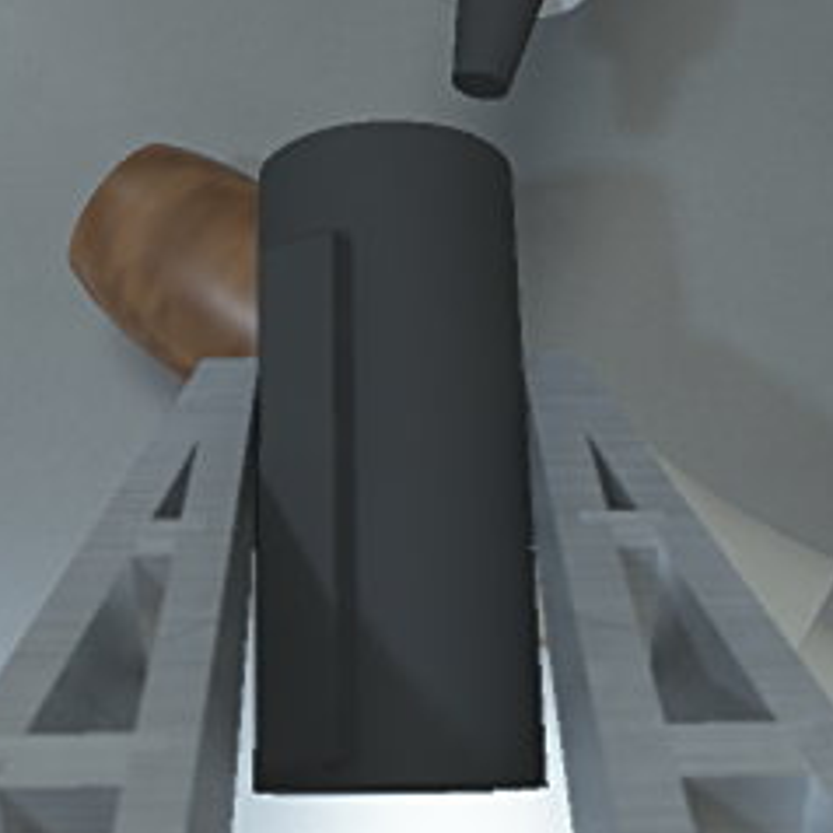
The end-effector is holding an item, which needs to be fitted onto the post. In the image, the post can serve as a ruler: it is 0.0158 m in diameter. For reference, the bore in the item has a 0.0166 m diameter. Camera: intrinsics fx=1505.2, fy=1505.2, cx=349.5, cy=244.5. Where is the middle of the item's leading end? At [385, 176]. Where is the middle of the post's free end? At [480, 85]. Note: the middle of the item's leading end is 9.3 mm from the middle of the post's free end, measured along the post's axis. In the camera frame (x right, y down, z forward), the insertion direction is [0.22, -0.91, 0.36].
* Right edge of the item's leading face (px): [510, 177]
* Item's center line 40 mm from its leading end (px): [397, 694]
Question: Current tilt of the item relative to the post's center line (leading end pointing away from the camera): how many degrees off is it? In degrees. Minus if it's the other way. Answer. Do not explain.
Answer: 1
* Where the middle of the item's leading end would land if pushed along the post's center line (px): [409, 75]
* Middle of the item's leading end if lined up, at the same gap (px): [457, 188]
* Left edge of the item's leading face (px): [258, 175]
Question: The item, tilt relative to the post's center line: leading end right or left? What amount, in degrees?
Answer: Left, 14°
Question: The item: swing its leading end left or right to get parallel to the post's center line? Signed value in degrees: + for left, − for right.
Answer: -14
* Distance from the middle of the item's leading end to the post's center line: 5.9 mm
